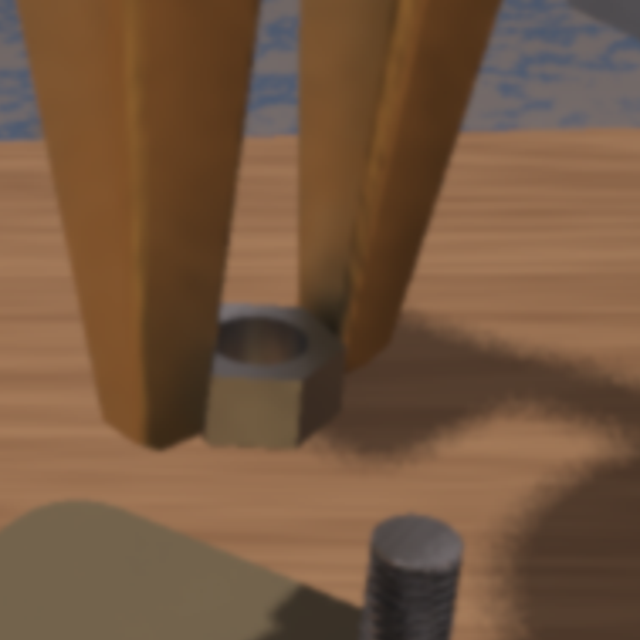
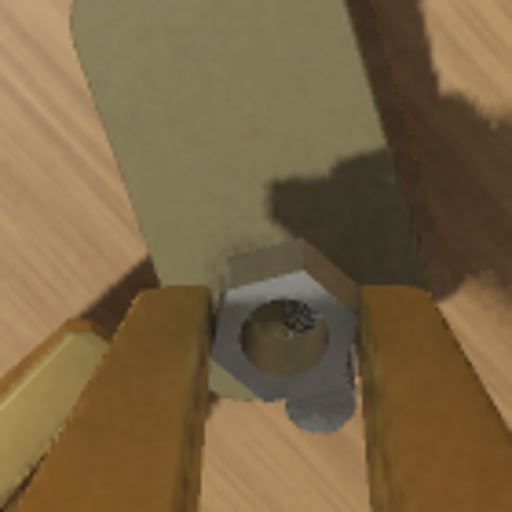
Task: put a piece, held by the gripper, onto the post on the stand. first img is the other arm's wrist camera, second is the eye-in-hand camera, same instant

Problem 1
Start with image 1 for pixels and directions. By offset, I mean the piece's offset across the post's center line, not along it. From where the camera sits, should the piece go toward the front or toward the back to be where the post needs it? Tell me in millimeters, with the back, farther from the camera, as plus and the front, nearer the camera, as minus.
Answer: -8 mm
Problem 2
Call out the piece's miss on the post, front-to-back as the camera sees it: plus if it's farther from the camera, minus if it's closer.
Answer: +8 mm
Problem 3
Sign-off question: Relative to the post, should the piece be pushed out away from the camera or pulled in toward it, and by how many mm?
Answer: In toward the camera, 8 mm
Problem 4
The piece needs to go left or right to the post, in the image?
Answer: Right
